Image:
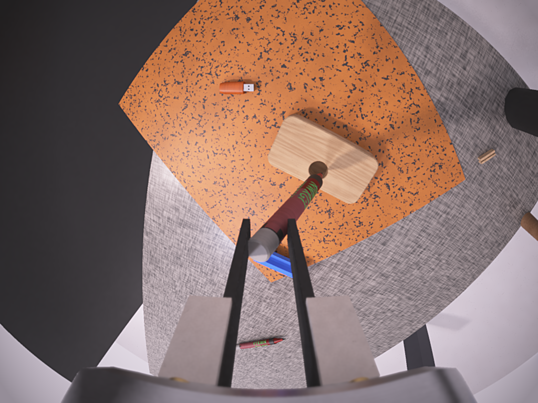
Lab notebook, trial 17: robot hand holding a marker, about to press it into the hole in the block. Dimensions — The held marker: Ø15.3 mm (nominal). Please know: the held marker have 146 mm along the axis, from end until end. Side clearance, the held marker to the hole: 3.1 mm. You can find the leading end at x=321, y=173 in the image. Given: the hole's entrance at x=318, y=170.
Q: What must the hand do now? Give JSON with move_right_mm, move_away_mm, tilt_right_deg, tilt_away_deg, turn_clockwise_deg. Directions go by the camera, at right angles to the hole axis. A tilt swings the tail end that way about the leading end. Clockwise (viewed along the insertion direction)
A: {"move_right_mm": -4.0, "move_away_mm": -0.4, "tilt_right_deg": 13, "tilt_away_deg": 1, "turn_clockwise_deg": 0}
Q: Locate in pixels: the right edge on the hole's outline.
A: x=328, y=171
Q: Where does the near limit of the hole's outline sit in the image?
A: x=318, y=161
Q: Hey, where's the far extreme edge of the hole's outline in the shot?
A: x=317, y=179
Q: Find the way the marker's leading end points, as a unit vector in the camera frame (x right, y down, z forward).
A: [0.43, -0.39, 0.81]
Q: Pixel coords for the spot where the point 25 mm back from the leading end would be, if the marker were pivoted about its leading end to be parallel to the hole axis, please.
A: x=321, y=182
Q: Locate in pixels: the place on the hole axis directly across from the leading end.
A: x=318, y=172
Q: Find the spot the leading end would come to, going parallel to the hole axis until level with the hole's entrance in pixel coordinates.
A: x=322, y=171
